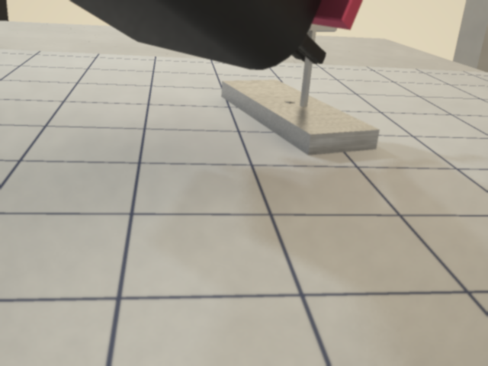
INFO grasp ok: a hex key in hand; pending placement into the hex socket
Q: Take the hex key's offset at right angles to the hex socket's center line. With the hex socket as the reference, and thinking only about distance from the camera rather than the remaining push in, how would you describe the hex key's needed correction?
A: Further from the camera
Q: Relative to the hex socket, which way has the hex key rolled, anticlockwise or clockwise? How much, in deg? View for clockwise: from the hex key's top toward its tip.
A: Hard to tell from this view: probably between 29.0° clockwise and 25.0° anticlockwise. A closer look or another angle would help.
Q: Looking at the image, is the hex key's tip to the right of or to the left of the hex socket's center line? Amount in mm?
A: right, 6.4 mm
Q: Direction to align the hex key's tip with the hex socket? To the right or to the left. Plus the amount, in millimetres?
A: left, 6.4 mm
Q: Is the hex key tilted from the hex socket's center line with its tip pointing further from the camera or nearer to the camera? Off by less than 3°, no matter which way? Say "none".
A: none
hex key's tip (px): [303, 106]
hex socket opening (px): [289, 102]
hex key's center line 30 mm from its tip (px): [311, 37]
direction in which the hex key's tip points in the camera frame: [-0.07, 0.92, 0.38]
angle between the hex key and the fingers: 61.3°
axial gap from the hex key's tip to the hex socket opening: 0.7 mm
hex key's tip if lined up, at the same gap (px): [289, 100]
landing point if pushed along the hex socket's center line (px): [303, 107]
